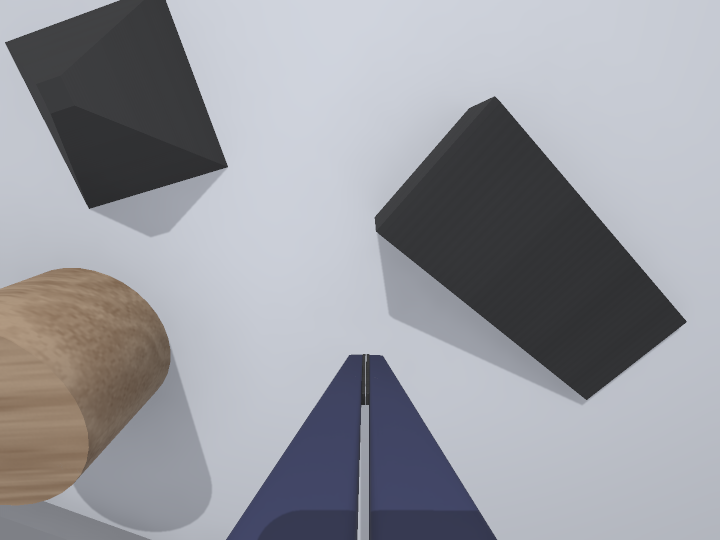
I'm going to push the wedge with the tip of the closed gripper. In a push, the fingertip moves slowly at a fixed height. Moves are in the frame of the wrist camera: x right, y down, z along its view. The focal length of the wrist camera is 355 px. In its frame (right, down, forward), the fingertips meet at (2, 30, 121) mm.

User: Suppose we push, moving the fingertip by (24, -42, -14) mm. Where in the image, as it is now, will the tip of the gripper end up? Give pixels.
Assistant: (445, 232)

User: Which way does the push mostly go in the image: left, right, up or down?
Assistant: up

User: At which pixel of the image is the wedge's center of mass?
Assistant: (514, 250)

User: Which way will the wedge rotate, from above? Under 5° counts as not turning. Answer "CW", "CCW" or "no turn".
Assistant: CW
